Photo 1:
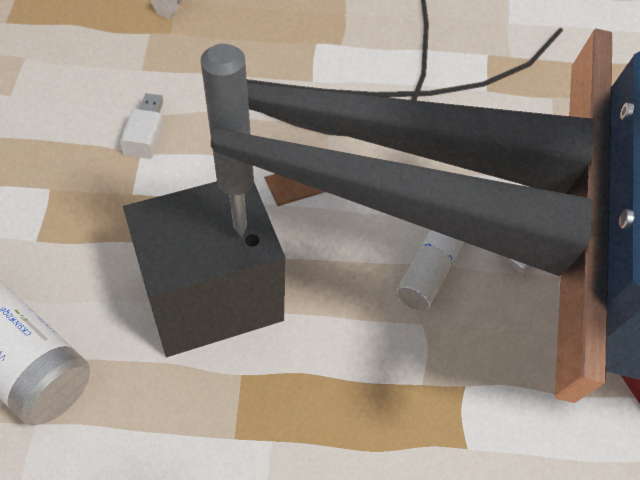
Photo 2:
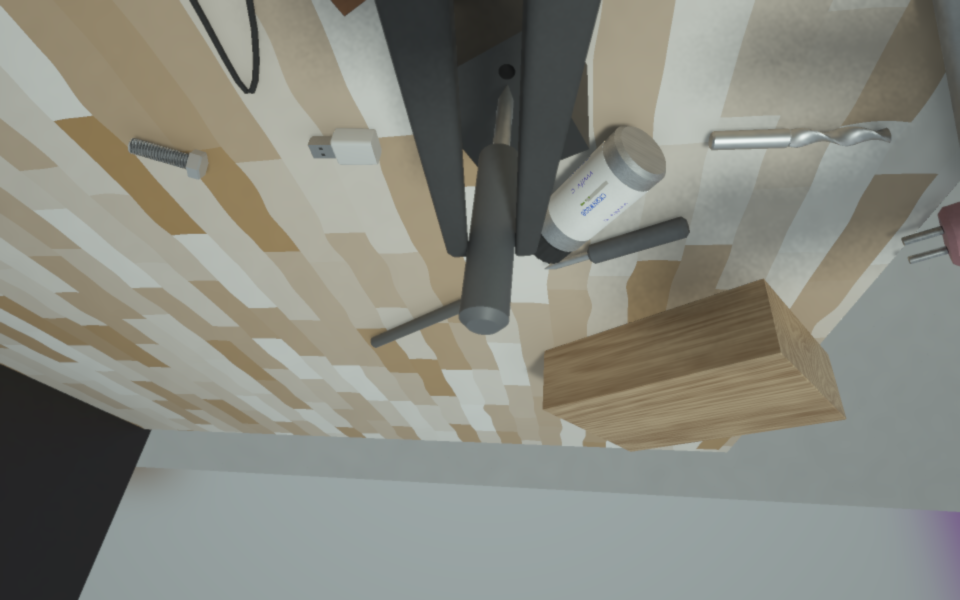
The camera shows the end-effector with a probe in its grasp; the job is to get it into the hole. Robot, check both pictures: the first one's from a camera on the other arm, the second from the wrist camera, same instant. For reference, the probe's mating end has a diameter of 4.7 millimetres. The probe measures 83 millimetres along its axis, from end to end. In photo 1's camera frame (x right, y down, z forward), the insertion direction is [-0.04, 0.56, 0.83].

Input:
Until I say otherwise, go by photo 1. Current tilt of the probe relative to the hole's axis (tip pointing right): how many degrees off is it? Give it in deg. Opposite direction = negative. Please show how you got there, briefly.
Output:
Tip at (241, 236)
50 mm back along its center line: (231, 139)
If it were straight, that would be at (234, 140)
The difference has a component of 3.5 px left
At about 3.46 px/mm, that's 3.5 / 3.46 = 1.0 mm
Its tail end leans asin(1.0 / 50) = 1° that way, so its tip points right
Answer: 1
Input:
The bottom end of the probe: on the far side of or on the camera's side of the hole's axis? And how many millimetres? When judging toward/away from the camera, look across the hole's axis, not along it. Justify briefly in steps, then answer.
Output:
Photo 1: tip at (241, 236), hole at (252, 240)
Photo 2: tip at (507, 86), hole at (506, 71)
Let g be the gap along the axis, d the offset away from photo 1's camera, and s the offset to the right in photo 1
s ≈ -3.7 mm
In photo 1 it looks 1.4 mm out along the axis: 0.55 g + 0.83 d + 0.01 s = 1.4
In photo 2 it looks 0.6 mm across the axis (right is positive): -0.93 d - 0.36 s = 0.6
Solving: g = 1.4 mm, d = 0.8 mm
Answer: 0.8 mm to the far side
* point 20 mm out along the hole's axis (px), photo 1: (250, 206)
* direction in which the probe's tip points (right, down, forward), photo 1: [-0.01, 0.56, 0.83]
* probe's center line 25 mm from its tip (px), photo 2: (501, 144)
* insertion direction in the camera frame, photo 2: [0.09, -0.86, 0.51]
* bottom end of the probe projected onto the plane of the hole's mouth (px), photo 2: (507, 83)
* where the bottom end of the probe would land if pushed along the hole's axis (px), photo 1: (241, 239)
